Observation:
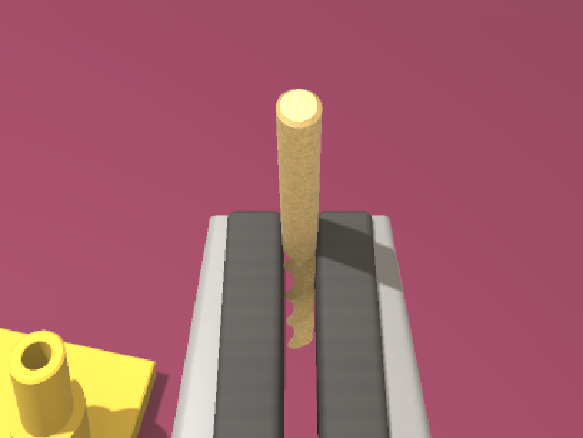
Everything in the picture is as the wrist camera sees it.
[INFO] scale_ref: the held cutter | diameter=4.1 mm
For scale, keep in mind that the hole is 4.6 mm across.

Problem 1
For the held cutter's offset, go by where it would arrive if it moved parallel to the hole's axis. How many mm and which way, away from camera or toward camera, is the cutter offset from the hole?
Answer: 6.8 mm toward the camera.
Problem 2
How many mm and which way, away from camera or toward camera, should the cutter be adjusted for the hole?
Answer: 6.8 mm away from the camera.
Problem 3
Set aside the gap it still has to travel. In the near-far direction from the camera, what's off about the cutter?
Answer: It's too near the camera.
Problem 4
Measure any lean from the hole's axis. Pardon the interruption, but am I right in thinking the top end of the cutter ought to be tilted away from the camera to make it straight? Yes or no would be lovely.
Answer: Yes
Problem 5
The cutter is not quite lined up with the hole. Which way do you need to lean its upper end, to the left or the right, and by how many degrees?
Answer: To the right, 8°
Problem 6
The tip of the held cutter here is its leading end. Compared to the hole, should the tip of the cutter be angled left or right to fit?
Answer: Left.
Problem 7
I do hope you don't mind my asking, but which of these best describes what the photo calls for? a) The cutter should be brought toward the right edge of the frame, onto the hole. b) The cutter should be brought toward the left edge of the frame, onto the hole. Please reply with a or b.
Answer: b
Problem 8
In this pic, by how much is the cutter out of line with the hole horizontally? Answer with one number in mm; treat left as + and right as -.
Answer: -40.7 mm
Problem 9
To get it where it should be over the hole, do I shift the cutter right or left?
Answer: left
